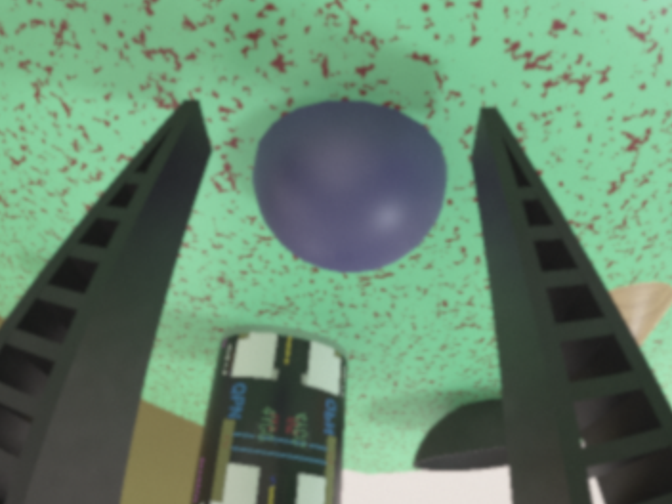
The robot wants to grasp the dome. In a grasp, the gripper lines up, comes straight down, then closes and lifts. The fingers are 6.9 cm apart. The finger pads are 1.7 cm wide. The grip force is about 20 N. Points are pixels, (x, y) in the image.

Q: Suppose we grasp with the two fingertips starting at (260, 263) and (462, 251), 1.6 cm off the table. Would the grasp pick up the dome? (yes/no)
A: no
